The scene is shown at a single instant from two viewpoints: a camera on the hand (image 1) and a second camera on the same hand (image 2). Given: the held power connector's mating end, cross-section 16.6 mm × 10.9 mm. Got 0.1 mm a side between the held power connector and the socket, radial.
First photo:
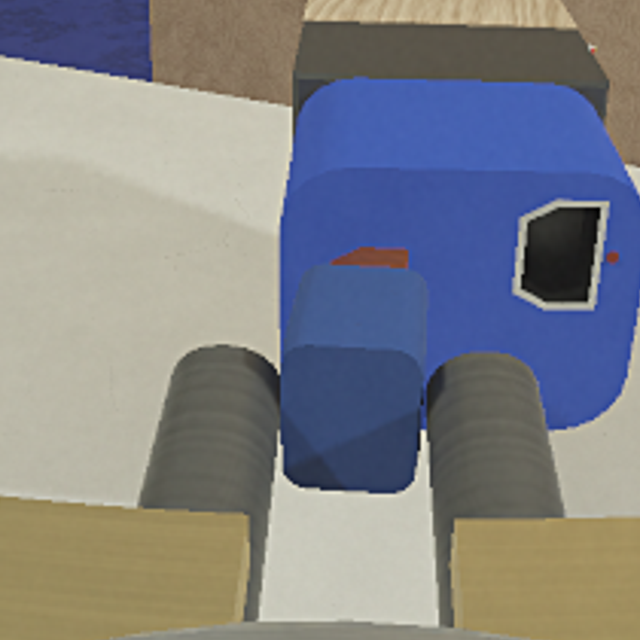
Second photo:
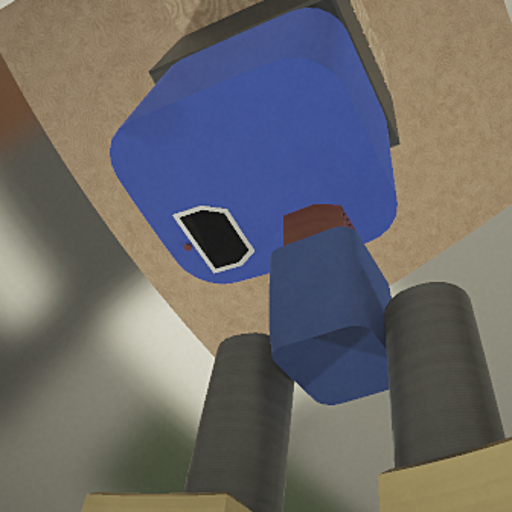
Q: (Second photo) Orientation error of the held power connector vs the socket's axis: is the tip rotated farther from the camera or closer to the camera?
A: closer
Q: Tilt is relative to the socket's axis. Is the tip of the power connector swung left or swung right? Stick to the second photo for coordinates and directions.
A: It's swung left.
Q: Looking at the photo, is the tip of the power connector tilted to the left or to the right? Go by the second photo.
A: To the left.
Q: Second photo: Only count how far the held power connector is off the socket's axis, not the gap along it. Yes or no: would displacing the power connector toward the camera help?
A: No
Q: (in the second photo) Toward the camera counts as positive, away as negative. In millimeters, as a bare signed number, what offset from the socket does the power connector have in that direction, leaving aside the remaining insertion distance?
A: 18.4
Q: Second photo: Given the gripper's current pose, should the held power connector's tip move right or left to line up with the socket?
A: left
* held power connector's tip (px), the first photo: x=367, y=300
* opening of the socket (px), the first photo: x=559, y=256
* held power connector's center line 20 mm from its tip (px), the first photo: x=357, y=369
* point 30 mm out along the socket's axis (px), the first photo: x=594, y=367
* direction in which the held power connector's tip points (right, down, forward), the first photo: [0.06, -0.28, 0.96]
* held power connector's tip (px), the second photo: x=327, y=233
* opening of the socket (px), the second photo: x=216, y=238
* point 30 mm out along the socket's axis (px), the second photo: x=187, y=332
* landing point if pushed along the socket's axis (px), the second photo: x=329, y=198
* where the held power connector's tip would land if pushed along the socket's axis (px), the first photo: x=367, y=257
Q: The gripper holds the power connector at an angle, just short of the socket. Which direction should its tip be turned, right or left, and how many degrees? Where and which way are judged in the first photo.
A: Left, 2 degrees
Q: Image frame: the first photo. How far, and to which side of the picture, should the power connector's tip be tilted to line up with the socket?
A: 2° to the left
